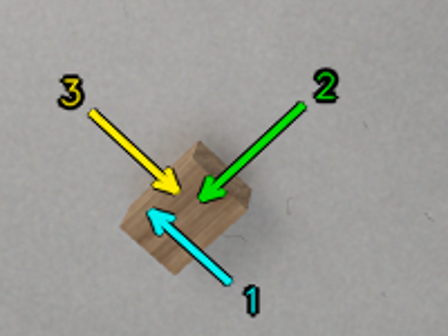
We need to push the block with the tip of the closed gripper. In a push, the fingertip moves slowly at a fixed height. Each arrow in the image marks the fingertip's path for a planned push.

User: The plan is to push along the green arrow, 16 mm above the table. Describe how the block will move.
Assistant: It slides along with almost no turn.
